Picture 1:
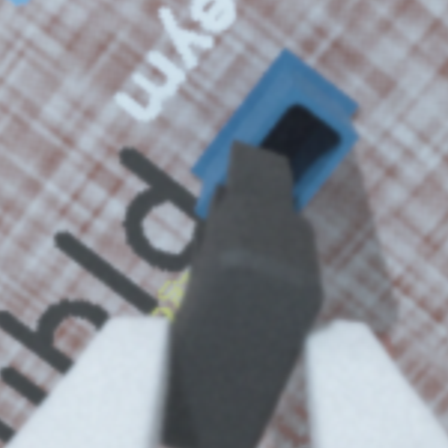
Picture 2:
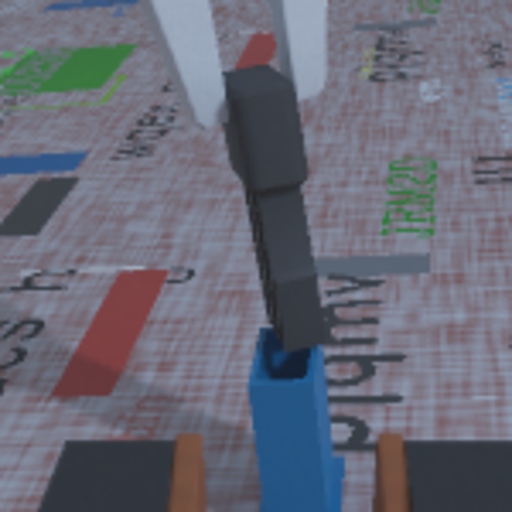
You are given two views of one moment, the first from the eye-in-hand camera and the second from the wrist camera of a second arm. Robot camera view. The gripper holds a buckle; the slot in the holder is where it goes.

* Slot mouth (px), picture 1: [276, 174]
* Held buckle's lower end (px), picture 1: [239, 203]
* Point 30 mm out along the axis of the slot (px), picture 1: [281, 231]
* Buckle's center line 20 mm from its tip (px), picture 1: [237, 260]
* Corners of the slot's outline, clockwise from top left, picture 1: [294, 98], [347, 138], [259, 248], [207, 210]
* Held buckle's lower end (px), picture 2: [296, 332]
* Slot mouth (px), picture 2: [285, 353]
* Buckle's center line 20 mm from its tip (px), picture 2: [278, 226]
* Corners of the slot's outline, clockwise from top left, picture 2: [265, 329], [313, 327], [306, 379], [255, 381]
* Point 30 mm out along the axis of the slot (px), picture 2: [267, 193]
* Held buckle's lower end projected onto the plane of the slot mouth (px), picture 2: [297, 337]
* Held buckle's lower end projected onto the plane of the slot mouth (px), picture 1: [239, 201]
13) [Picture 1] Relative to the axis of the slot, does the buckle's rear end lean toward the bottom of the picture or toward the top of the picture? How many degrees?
6 degrees down
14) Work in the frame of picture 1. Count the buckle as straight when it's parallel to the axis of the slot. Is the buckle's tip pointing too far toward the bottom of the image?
No
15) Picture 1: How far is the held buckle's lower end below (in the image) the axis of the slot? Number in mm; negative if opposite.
3.7
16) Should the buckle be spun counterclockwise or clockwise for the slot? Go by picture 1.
Clockwise
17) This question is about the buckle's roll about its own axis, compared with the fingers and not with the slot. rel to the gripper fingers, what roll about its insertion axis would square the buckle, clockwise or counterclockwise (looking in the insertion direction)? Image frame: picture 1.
counterclockwise
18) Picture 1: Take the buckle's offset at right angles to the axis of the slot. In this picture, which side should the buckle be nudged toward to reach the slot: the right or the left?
It should be nudged toward the right.
